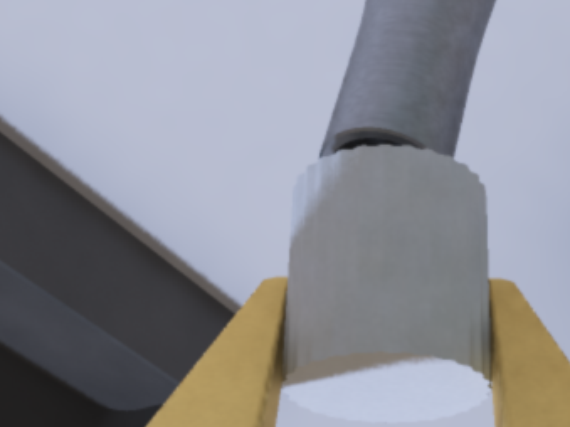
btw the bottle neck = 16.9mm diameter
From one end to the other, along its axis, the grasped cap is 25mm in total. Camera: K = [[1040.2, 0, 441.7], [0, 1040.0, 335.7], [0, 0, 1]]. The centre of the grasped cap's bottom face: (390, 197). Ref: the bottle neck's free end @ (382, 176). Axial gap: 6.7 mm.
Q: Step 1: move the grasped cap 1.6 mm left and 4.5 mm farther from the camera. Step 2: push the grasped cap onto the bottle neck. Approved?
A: No. Tilt the grasped cap's back end 12° left and 8° closer to the camera, pivoting on its leading end. Then make that move, and push it straight on.
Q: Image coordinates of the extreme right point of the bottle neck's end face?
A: (445, 193)
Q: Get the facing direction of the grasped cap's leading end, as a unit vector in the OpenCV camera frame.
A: [0.00, -0.92, 0.39]
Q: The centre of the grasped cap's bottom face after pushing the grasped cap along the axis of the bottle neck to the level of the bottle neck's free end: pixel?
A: (400, 157)
